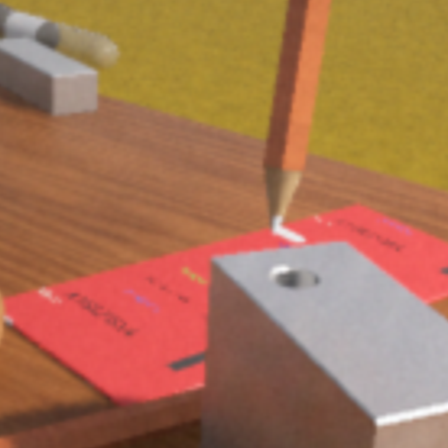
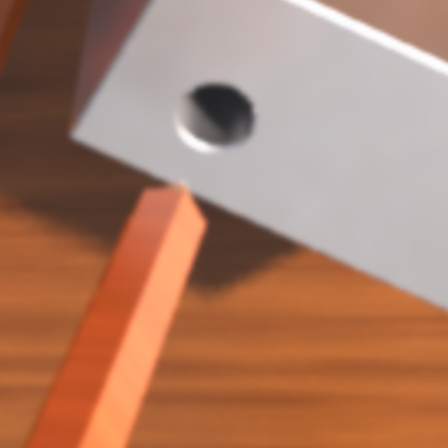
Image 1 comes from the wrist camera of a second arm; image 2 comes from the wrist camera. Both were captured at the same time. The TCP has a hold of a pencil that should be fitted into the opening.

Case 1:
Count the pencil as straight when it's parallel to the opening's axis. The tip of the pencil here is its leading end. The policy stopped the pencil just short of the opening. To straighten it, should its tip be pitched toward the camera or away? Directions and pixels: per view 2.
Its tip should be pitched toward the camera.

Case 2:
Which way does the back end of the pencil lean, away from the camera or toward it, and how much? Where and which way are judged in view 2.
Toward the camera, 15 degrees.

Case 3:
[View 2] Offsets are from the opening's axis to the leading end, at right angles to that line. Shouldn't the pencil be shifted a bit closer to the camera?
Yes

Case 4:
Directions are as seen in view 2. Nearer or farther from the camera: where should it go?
nearer

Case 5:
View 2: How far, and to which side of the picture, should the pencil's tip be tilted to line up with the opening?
6° to the left

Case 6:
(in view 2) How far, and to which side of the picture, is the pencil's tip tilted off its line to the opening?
6° to the right

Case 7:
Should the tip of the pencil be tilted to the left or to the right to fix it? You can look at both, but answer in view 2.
The tip should be tilted to the left.

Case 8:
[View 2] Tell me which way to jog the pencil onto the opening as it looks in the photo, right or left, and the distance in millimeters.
Right, 3 millimeters

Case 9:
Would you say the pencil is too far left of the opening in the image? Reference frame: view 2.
Yes

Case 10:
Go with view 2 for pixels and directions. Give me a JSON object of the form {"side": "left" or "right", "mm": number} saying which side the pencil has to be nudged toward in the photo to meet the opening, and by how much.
{"side": "right", "mm": 3}
